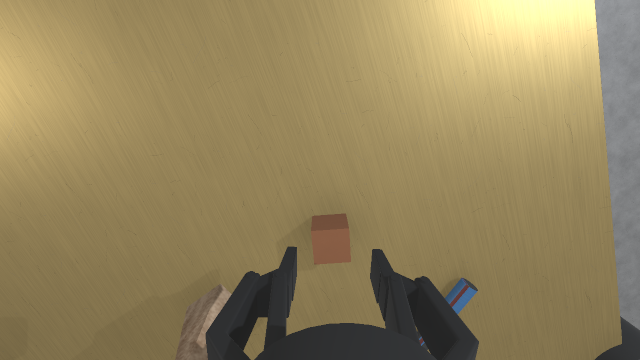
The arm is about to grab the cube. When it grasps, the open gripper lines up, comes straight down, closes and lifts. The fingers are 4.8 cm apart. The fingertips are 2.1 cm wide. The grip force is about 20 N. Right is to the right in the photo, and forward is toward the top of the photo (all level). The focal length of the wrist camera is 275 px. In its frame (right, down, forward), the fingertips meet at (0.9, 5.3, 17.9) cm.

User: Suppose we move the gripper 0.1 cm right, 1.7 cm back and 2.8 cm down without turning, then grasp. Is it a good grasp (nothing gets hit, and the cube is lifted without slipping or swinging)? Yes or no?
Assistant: No

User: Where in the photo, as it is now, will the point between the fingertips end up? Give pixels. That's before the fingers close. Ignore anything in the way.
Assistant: (333, 262)

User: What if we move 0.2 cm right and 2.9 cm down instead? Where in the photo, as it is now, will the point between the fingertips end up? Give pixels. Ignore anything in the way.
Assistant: (335, 240)

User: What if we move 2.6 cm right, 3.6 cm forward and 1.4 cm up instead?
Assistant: (381, 220)

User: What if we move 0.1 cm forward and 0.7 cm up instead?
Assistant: (334, 267)

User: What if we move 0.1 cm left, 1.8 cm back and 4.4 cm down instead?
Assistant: (330, 251)
